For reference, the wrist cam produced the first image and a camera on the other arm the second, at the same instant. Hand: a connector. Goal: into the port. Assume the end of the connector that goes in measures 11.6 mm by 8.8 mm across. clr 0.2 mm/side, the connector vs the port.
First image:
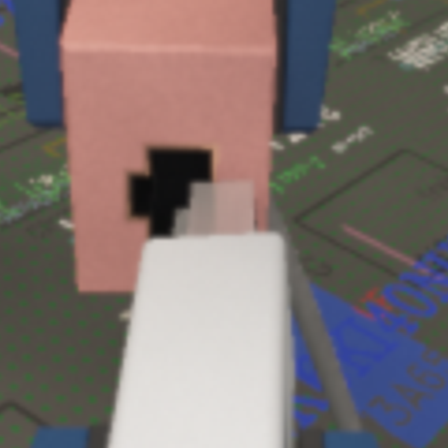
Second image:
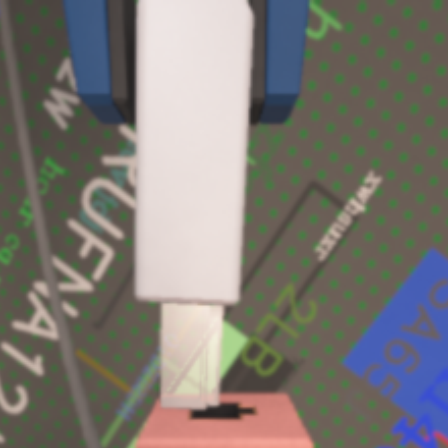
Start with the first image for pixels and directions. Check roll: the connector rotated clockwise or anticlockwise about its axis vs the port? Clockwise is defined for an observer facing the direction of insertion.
anticlockwise

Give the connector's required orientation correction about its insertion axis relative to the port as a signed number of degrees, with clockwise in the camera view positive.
7°

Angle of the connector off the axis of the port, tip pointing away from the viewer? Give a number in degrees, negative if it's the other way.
-3

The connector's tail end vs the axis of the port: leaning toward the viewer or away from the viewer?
away

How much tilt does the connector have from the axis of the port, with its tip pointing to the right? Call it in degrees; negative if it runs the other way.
3

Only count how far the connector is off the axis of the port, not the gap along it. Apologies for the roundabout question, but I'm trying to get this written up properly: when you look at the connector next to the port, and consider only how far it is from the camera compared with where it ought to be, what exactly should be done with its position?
Move it closer to the camera

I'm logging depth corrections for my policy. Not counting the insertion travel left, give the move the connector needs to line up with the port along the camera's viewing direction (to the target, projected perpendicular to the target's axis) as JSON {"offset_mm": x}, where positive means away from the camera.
{"offset_mm": -3.1}

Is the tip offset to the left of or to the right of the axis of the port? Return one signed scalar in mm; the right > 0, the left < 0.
5.4

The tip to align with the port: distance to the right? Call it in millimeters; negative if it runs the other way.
-5.4
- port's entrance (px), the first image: [180, 196]
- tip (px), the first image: [228, 225]
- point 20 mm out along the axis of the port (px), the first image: [175, 297]
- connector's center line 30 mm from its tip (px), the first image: [213, 401]
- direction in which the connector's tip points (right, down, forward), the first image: [0.05, -0.67, 0.74]
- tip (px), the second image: [181, 402]
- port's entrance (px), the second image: [215, 410]
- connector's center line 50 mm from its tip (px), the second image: [191, 27]
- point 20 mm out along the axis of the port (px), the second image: [215, 270]
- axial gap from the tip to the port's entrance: 0.5 mm
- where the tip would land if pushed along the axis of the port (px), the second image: [181, 406]
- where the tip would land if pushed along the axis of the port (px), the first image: [228, 222]

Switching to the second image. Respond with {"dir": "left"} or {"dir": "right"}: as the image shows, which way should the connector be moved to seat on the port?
{"dir": "right"}

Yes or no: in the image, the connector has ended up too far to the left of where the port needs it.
Yes
